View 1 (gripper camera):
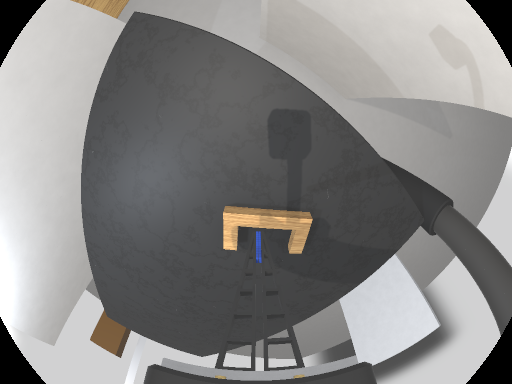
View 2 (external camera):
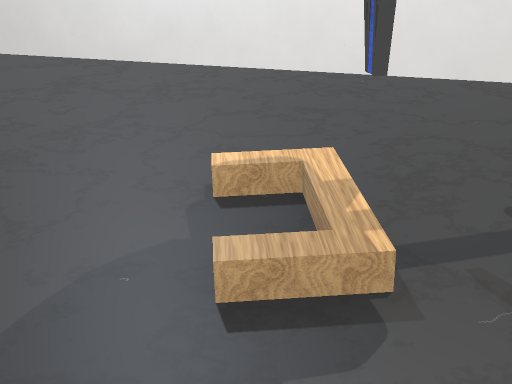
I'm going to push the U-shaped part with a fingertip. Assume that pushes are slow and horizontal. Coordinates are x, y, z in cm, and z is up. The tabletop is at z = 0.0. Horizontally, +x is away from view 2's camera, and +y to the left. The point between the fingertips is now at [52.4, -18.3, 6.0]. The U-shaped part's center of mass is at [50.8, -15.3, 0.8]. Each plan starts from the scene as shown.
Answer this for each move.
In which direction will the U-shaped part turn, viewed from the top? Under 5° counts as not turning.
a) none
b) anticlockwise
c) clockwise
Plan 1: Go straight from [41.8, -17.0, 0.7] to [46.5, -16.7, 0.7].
a
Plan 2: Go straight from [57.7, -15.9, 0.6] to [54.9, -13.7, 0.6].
b
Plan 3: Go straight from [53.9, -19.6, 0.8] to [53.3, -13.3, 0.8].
b
